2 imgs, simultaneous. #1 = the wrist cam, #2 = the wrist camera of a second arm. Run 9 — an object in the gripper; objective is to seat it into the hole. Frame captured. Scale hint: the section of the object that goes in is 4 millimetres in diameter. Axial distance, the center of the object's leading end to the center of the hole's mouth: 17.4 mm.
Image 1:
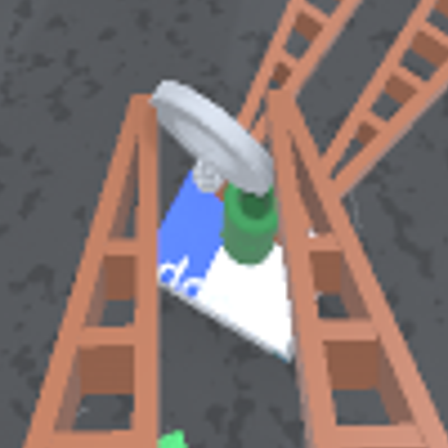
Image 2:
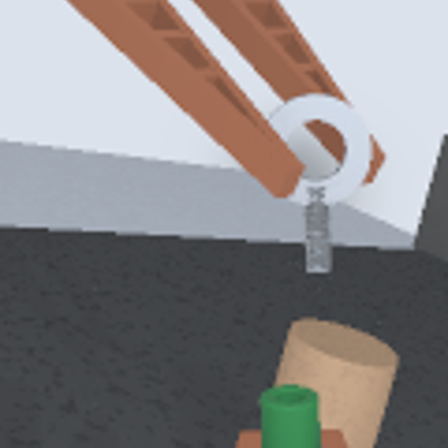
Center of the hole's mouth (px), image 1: [254, 200]
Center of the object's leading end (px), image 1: [208, 178]
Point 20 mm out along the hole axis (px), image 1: [262, 163]
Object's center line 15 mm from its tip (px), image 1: [211, 146]
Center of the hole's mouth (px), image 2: [289, 395]
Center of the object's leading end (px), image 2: [318, 270]
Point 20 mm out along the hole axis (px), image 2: [286, 262]
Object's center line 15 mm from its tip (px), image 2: [315, 173]
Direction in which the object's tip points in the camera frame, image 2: [0.03, 1.00, 0.05]
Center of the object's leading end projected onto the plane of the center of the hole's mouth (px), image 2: [320, 381]
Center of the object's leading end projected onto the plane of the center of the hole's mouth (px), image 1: [206, 208]

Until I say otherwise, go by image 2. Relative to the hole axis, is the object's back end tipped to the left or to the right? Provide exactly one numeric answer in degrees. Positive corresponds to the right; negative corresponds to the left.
0

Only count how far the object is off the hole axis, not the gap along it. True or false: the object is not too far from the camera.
False

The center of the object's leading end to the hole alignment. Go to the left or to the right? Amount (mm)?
Left, 4.7 mm

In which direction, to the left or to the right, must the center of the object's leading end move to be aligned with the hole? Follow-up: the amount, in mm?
Left, 4.7 mm

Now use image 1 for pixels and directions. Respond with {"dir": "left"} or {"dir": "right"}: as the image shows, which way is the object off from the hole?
{"dir": "left"}

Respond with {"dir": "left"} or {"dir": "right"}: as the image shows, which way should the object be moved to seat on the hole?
{"dir": "right"}
